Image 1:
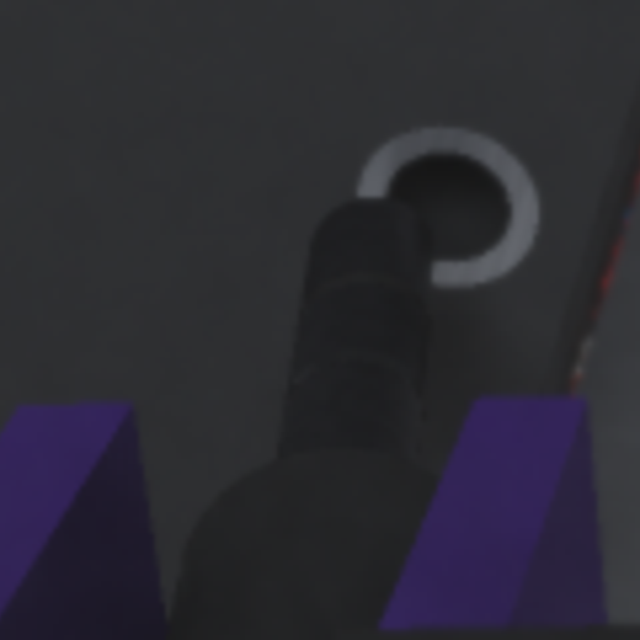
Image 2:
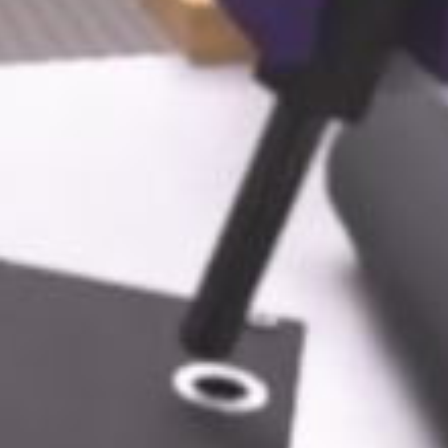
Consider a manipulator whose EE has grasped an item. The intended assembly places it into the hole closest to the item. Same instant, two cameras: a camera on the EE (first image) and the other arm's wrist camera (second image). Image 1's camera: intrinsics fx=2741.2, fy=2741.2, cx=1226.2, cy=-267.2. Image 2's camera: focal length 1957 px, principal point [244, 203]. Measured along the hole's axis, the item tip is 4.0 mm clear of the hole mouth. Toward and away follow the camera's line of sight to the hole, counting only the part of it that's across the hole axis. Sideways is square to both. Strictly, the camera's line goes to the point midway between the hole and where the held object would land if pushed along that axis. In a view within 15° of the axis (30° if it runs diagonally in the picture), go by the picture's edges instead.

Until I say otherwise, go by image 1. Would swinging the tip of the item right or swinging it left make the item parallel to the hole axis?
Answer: Right
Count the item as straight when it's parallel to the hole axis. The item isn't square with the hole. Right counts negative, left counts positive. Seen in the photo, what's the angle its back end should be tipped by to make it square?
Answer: 10.1°
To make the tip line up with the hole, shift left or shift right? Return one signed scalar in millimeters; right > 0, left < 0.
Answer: 2.7
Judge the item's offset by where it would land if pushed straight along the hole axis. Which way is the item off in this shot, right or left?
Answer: It's off to the left.
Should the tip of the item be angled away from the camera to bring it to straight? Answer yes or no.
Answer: no
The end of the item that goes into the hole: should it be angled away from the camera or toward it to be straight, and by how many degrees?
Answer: Toward the camera, 6.6°
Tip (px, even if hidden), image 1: [373, 242]
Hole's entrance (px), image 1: [448, 206]
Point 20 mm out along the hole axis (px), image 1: [346, 414]
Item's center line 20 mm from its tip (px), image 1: [349, 448]
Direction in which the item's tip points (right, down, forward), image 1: [-0.23, -0.31, 0.92]
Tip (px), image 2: [200, 352]
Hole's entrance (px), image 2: [220, 387]
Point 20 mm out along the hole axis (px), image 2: [255, 217]
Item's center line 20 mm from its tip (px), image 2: [271, 185]
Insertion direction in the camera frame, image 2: [-0.18, 0.92, 0.34]
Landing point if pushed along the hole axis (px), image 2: [194, 385]
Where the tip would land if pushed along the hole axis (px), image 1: [393, 204]
